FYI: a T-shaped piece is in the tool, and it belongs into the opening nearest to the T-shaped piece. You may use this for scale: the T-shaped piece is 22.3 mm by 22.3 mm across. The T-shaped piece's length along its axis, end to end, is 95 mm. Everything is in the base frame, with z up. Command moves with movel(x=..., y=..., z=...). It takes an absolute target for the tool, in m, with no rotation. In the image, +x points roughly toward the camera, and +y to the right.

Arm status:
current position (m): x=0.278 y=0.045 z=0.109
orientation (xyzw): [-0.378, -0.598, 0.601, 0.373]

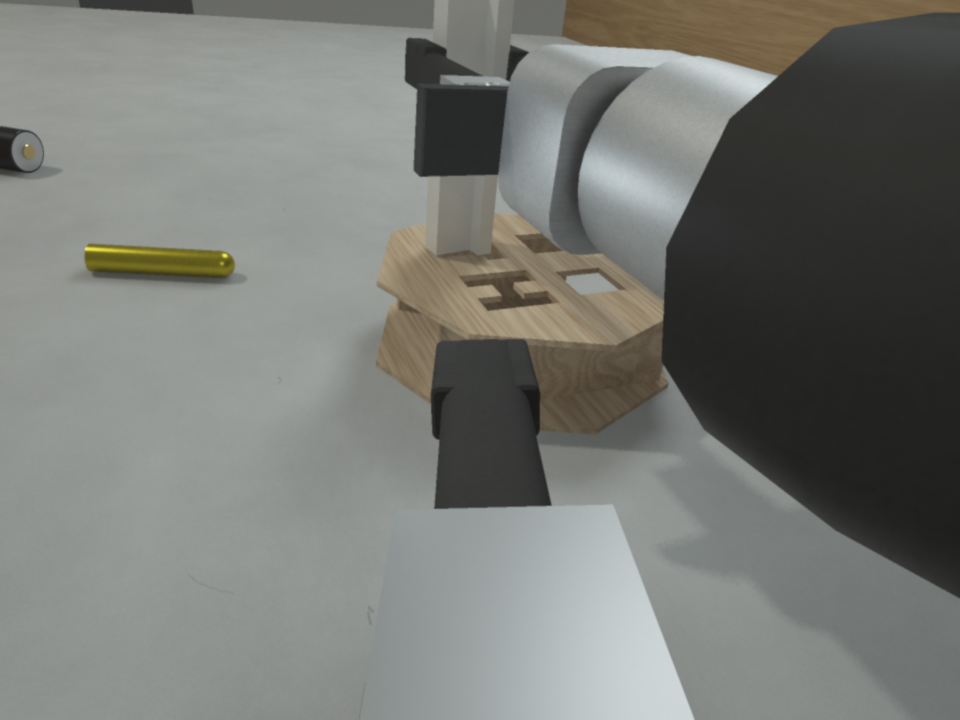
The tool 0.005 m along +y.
movel(x=0.278, y=0.050, z=0.109)
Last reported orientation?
[-0.378, -0.598, 0.601, 0.373]
